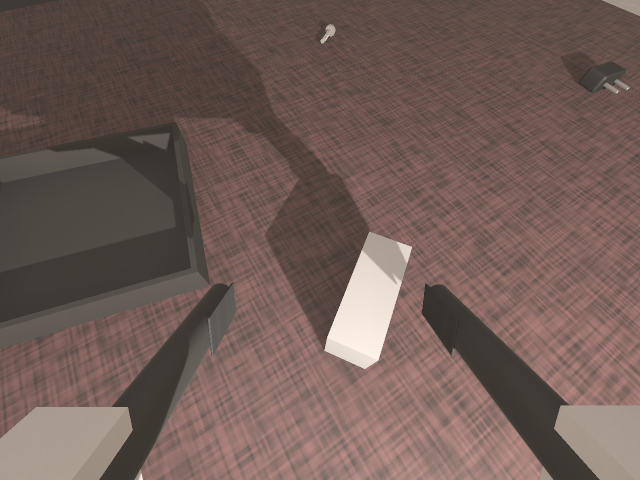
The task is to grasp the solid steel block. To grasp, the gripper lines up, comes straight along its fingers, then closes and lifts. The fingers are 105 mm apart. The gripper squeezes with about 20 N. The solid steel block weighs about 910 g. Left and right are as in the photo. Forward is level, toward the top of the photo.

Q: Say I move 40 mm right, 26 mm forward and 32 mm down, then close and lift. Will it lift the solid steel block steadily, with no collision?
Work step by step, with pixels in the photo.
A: Open fingertips: (308, 276) and (457, 277)
Their height above the table: 33 mm
Way in: clear.
The fingers overlap it by 31 mm from their tips.
Width at the pads: 43 mm
Once gripped, the pads press on it head-on.
Weight: about 910 g
Center of mass: (367, 300)
The pads can hold that.
Answer: Yes.

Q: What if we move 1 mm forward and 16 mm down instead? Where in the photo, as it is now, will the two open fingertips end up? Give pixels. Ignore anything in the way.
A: (241, 304) and (414, 304)

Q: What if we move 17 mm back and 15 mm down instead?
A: (236, 336) and (419, 336)

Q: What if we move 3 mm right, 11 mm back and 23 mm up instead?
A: (225, 305) and (449, 306)

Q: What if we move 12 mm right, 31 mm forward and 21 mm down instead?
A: (267, 263) and (422, 264)
